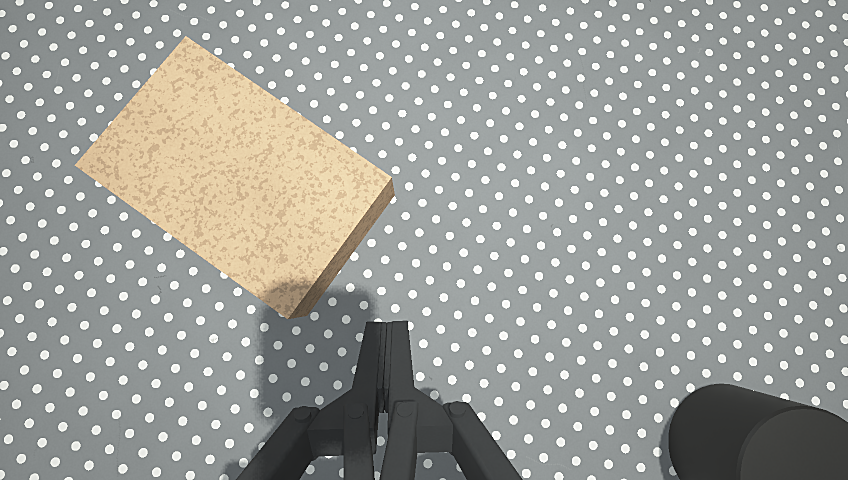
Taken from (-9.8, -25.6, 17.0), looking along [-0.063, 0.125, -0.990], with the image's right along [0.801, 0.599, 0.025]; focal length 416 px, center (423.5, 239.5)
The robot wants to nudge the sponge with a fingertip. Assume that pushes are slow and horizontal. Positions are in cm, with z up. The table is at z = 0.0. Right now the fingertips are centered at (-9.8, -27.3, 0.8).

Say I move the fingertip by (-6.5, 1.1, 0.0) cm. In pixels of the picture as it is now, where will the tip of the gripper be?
(273, 208)

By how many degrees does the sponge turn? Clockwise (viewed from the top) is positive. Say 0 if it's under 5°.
0

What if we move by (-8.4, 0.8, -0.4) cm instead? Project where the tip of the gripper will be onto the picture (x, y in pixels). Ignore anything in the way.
(235, 189)
